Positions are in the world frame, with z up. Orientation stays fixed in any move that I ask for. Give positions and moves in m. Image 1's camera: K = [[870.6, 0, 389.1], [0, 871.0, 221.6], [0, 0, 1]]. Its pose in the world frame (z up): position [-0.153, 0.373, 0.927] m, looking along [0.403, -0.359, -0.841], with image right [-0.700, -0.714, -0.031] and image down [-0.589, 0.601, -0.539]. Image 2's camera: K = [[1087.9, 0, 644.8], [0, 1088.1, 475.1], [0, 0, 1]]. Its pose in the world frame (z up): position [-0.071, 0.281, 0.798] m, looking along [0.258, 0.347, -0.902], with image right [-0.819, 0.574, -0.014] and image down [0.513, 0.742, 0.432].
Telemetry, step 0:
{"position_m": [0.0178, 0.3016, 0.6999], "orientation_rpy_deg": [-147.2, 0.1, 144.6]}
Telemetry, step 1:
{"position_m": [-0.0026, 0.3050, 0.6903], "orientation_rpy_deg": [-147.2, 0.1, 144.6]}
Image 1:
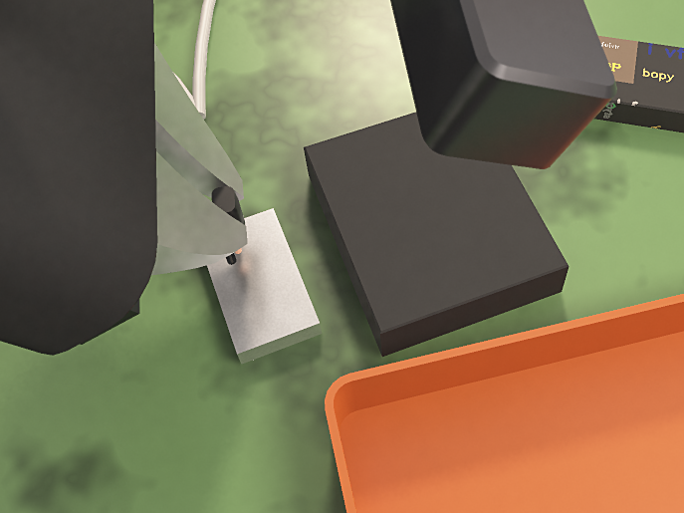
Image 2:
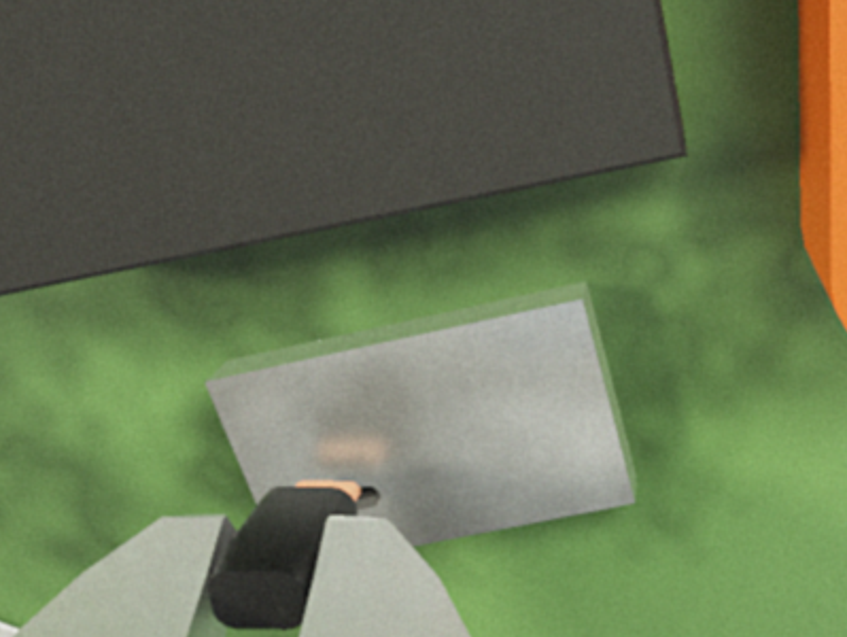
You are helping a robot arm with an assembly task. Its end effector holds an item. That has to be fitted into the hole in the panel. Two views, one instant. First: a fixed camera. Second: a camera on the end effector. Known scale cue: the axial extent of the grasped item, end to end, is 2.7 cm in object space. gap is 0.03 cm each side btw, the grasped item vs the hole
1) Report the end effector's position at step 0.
[0.0178, 0.3016, 0.6999]
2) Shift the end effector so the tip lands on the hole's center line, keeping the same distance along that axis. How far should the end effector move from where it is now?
[0.0011, 0.0036, 0.0000]
